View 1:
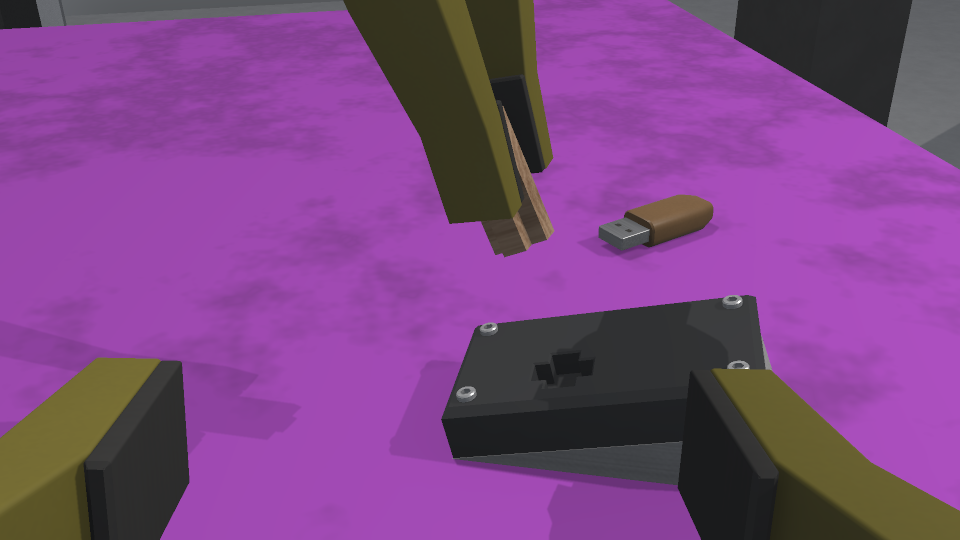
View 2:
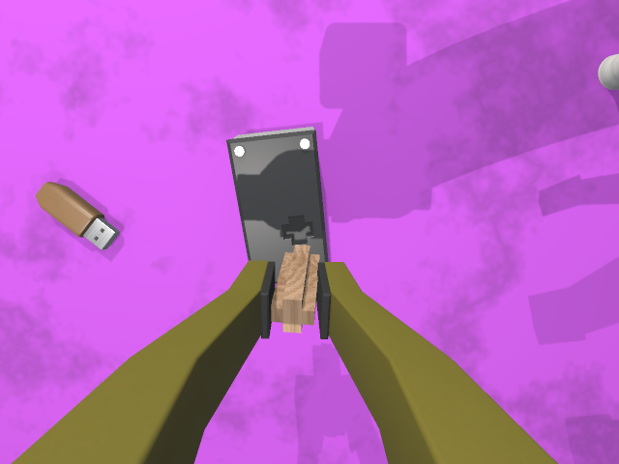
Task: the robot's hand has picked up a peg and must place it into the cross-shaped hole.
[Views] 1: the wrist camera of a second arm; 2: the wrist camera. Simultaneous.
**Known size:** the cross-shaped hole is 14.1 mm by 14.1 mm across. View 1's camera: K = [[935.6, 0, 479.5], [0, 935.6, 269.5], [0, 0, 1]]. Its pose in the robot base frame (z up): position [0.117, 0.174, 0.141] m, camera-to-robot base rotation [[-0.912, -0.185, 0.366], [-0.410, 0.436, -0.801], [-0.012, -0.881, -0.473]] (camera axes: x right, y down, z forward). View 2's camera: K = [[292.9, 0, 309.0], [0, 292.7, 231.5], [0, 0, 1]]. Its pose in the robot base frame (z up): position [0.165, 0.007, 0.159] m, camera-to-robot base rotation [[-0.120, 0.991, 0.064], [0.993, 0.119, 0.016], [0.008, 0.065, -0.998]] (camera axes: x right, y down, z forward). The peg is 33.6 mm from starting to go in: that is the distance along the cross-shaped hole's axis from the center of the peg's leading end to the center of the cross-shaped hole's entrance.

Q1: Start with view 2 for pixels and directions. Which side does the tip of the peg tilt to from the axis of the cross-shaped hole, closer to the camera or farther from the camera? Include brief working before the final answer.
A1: Tip at (302, 259)
20 mm back along its center line: (295, 296)
If it were straight, that would be at (303, 284)
The difference has a component of 12.1 px farther from the camera
At about 2.93 px/mm, that's 12.1 / 2.93 = 4.1 mm
Its tail end leans asin(4.1 / 20) = 12° that way, so its tip points closer to the camera
Answer: closer
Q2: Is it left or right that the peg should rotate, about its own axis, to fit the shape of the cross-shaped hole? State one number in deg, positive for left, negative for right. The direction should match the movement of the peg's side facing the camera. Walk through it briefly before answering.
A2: Across its tip, its midline runs from (285, 258) to (319, 260)
Matched to the cross-shaped hole, that would run from (285, 260) to (319, 258)
So it's rolled about 8° right
Answer: +8
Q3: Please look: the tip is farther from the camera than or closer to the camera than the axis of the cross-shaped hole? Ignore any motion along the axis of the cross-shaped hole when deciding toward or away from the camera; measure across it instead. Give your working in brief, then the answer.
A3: View 2: tip at (302, 259), cross-shaped hole at (298, 231)
View 1: tip at (524, 243), cross-shaped hole at (562, 368)
Let g be the gap along the axis, d the offset away from view 2's camera, and s the offset to the right in view 2
s ≈ 1.7 mm
In view 2 it looks 10.5 mm out along the axis: 0.29 g + 0.96 d - 0.02 s = 10.5
In view 1 it looks 27.8 mm out along the axis: 0.85 g + 0.18 d - 0.5 s = 27.8
Solving: g = 33.5 mm, d = 0.8 mm
Answer: farther
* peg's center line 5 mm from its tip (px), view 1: (515, 222)
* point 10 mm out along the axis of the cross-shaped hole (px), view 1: (553, 332)
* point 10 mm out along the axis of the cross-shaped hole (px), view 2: (298, 237)
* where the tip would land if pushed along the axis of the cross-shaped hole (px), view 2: (301, 232)
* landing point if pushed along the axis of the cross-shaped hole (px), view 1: (556, 373)
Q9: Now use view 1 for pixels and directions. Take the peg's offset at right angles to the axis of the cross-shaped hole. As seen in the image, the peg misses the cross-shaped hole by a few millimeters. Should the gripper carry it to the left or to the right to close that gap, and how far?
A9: To the right, 1.5 mm
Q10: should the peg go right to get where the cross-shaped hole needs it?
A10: yes
